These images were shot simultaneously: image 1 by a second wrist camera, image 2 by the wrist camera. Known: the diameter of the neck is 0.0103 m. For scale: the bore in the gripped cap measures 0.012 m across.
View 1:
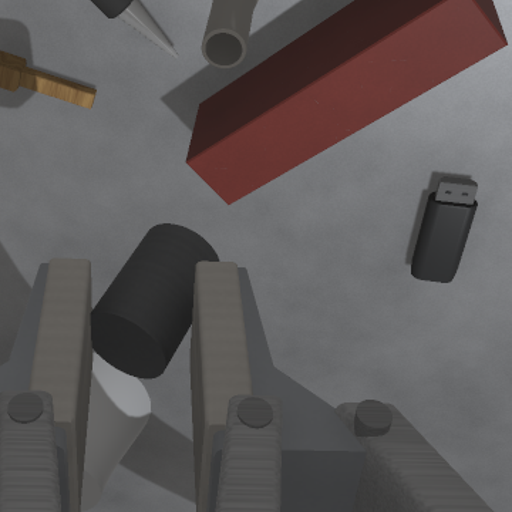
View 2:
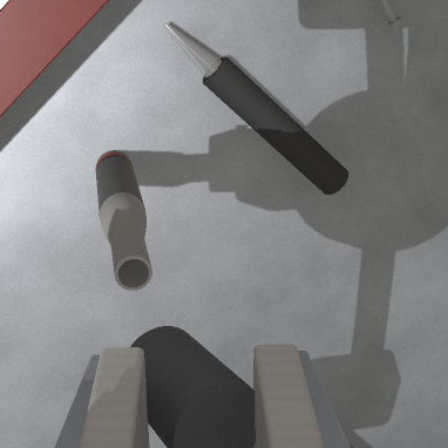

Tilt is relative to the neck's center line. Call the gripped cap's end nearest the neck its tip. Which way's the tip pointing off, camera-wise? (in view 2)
Away from the camera.
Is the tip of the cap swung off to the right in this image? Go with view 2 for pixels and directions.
No.
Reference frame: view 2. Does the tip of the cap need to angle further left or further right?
Further right
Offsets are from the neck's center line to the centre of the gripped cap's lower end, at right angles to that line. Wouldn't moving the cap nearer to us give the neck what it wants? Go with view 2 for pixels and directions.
No
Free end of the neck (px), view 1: x=223, y=49
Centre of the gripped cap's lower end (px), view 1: x=183, y=254
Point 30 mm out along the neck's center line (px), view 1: x=208, y=122
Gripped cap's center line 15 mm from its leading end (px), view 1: x=144, y=315
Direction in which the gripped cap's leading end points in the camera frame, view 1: [0.46, -0.59, 0.67]
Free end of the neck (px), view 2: x=133, y=273
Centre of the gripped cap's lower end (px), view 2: x=159, y=365
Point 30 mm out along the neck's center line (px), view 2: x=144, y=330
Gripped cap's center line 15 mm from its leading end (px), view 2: x=198, y=406
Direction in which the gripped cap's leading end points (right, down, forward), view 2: [-0.45, -0.14, 0.88]
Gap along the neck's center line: 58.8 mm
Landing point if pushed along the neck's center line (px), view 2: x=133, y=241
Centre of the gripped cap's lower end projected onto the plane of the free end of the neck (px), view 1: x=218, y=84
